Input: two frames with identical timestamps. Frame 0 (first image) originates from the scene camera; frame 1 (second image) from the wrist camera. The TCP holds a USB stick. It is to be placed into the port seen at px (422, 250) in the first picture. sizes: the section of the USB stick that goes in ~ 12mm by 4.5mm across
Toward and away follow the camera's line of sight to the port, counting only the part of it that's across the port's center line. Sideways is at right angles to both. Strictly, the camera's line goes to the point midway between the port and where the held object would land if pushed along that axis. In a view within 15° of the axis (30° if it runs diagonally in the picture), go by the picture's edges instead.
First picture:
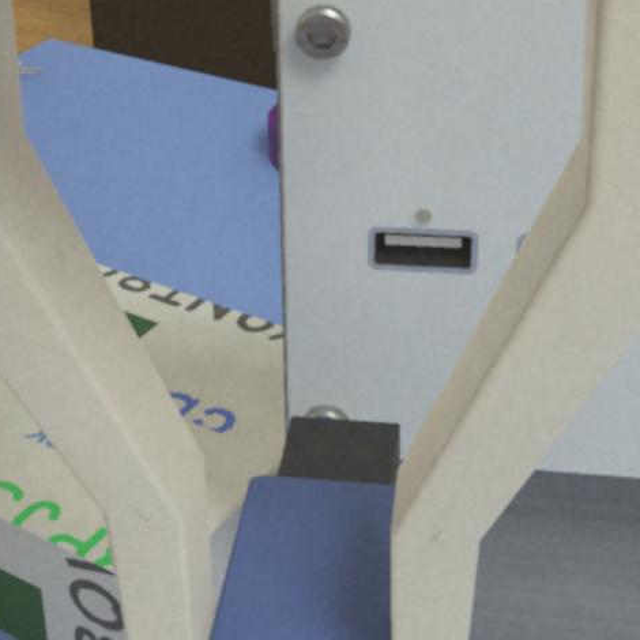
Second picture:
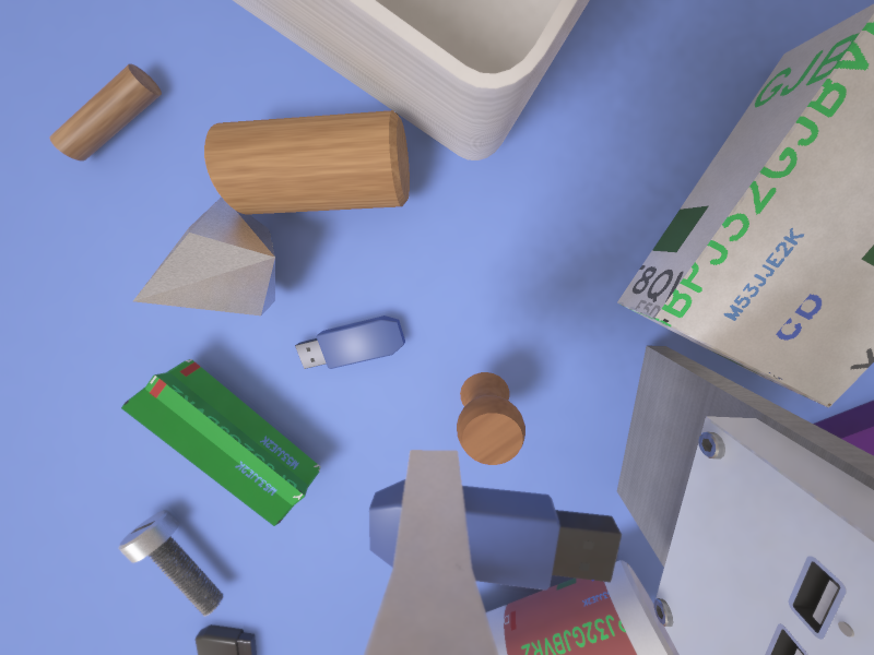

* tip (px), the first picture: [345, 434]
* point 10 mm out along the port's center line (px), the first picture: [418, 290]
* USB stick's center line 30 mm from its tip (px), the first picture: [308, 632]
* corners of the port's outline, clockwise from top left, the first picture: [374, 231], [472, 236], [470, 269], [374, 264]
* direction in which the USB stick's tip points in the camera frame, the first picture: [0.25, -0.53, 0.81]
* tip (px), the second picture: [612, 548]
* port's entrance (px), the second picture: [815, 596]
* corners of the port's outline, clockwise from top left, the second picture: [812, 559], [841, 586], [818, 634], [792, 606]
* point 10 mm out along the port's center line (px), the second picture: [760, 593]
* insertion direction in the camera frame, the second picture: [1.00, 0.03, -0.06]
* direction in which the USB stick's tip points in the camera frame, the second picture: [0.99, 0.06, -0.09]
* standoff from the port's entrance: 38 mm
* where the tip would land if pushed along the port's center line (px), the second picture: [815, 562]
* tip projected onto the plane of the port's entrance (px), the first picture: [372, 260]

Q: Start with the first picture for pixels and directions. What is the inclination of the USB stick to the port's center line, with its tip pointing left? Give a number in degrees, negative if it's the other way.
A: -1

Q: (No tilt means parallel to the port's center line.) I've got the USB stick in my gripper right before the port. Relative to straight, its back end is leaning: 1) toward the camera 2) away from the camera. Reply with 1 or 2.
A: 2

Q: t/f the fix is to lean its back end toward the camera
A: true

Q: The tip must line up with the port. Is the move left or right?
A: right

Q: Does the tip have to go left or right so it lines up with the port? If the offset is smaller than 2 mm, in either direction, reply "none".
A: right

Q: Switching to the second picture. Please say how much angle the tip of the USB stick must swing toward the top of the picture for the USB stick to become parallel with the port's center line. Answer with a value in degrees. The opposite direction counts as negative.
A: 3

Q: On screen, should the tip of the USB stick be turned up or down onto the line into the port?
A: up
